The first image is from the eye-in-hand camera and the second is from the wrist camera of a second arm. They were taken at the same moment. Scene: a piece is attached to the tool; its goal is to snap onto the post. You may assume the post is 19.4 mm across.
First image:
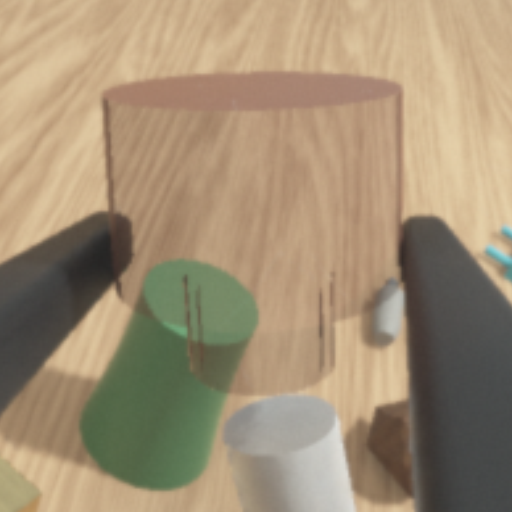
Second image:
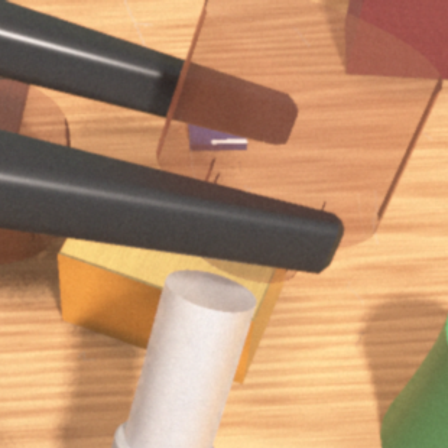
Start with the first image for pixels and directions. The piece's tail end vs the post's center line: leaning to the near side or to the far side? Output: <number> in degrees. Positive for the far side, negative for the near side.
1
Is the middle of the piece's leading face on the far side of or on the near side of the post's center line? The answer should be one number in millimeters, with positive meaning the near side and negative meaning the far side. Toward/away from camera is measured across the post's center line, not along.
-4.6
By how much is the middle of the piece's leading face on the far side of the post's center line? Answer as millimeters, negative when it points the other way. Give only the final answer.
4.6
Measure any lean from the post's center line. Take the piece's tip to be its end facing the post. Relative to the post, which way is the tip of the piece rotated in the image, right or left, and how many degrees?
Left, 8 degrees
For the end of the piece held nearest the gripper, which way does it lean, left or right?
right
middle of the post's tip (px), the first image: (279, 423)
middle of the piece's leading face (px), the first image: (262, 363)
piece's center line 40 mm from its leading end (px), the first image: (253, 127)
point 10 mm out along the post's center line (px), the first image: (268, 371)
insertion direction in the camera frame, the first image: [0.13, 0.97, 0.18]
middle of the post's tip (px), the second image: (211, 290)
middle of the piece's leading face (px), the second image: (241, 250)
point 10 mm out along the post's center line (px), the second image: (223, 246)
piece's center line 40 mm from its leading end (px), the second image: (312, 70)
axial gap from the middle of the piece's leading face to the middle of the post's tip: 9.3 mm
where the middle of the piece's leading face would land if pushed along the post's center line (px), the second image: (230, 290)
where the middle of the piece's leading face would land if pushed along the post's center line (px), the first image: (272, 410)
